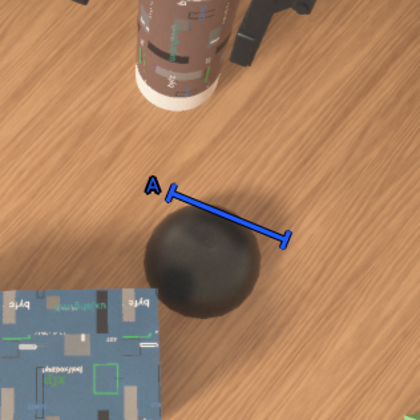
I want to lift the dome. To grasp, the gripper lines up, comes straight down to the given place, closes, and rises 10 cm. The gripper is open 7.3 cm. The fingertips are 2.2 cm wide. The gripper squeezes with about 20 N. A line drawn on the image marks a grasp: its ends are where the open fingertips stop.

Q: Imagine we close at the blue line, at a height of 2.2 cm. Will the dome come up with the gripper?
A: No.
